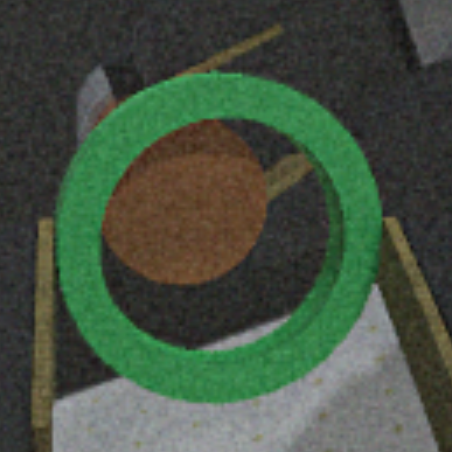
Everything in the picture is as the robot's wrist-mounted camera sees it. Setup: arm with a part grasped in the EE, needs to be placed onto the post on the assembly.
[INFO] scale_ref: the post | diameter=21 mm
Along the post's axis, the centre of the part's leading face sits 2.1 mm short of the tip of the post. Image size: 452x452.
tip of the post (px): (182, 201)
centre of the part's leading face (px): (213, 234)
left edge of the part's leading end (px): (52, 237)
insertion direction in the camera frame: [0.00, -0.22, 0.98]
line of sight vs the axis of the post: 11 degrees
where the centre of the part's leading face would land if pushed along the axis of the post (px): (211, 231)
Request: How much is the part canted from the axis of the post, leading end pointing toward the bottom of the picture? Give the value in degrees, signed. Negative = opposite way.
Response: 0
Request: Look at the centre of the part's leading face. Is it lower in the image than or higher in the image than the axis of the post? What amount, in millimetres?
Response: 3.7 mm lower
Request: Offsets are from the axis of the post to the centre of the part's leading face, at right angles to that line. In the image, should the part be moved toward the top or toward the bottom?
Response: Top
